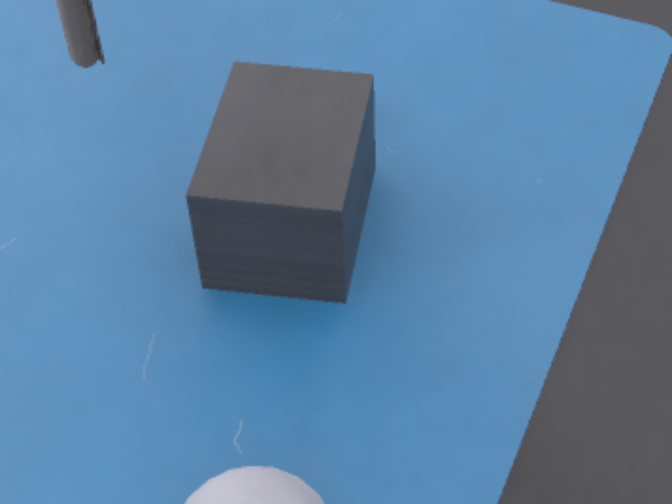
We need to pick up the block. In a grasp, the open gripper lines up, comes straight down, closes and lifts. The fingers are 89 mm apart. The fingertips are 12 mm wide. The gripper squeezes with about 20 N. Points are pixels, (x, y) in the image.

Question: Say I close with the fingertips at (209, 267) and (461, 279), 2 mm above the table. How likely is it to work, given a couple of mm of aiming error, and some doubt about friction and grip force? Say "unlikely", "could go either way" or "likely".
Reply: could go either way
